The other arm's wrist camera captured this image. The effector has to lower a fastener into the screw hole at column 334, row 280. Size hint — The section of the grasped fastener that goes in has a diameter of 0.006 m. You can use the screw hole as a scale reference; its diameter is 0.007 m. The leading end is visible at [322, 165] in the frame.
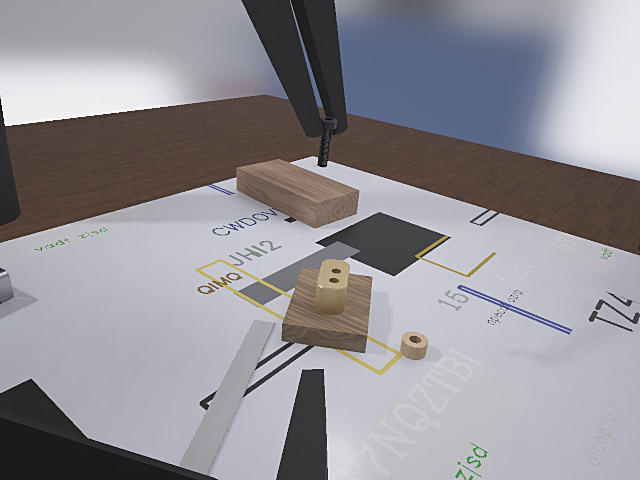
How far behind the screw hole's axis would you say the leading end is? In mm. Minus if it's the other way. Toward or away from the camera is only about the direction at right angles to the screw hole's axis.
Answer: -22
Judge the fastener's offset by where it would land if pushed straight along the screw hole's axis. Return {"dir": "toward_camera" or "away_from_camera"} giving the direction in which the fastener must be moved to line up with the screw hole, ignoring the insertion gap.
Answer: {"dir": "away_from_camera"}
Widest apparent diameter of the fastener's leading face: 10 px
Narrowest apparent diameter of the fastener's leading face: 4 px
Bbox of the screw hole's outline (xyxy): [329, 277, 339, 283]
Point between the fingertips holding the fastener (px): [328, 134]
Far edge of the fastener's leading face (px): [322, 163]
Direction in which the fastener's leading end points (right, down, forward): [-0.13, 0.87, 0.48]
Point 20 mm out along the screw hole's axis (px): [336, 254]
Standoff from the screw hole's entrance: 87 mm
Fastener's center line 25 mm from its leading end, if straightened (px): [325, 121]
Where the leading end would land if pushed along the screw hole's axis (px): [312, 295]
